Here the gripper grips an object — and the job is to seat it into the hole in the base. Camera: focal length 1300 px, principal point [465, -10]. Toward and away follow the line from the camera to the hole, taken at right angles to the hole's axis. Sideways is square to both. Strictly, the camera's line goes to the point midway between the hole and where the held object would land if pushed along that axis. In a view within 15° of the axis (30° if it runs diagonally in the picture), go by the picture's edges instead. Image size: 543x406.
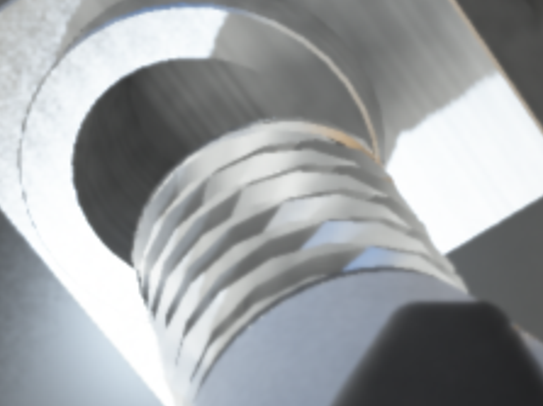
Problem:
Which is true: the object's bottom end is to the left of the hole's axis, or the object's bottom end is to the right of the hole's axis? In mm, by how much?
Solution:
right, 7.8 mm
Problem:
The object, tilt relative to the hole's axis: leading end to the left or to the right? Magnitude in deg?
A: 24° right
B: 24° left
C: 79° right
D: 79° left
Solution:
B
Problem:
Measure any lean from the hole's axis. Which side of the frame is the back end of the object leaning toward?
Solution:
Right
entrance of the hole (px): [199, 176]
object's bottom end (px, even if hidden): [264, 229]
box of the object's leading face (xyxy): [139, 121, 380, 331]
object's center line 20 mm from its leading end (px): [327, 362]
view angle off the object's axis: 37°
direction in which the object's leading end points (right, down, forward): [-0.39, -0.39, 0.83]
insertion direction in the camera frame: [-0.01, -0.29, 0.96]
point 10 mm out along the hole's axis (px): [180, 220]
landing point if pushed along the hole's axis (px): [279, 179]
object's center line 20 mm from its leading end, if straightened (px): [231, 344]
